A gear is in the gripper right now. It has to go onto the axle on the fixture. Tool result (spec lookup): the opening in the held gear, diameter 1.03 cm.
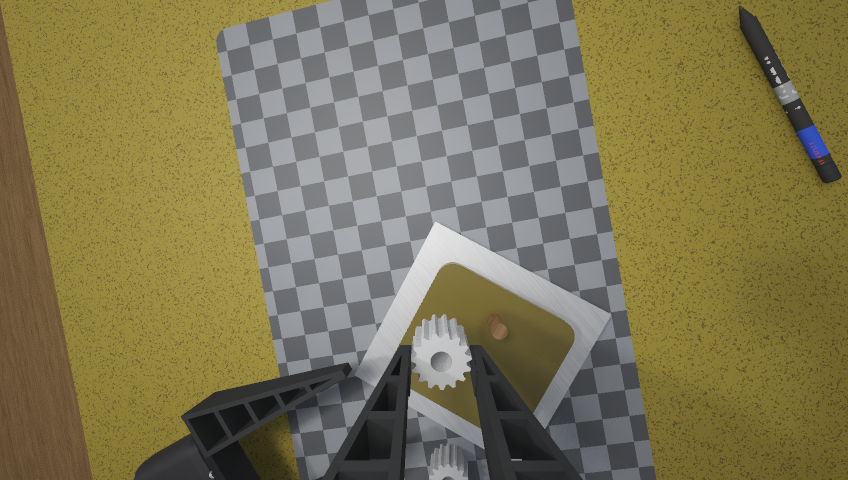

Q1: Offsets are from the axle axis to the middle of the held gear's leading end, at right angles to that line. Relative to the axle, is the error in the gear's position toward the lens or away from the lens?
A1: Toward the lens

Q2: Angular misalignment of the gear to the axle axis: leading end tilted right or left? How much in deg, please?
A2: Left, 3°

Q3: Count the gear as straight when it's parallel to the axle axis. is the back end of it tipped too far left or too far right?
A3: right

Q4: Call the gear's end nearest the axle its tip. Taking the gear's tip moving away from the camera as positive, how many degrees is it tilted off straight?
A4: -7°
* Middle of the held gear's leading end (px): [439, 339]
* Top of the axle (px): [499, 331]
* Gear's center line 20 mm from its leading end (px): [441, 358]
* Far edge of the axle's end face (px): [500, 339]
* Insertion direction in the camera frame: [0.09, -0.03, 1.00]
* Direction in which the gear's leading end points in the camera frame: [0.02, -0.15, 0.99]
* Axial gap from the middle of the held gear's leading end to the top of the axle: 32.0 mm
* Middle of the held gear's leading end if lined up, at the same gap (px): [507, 349]
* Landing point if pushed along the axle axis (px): [441, 322]
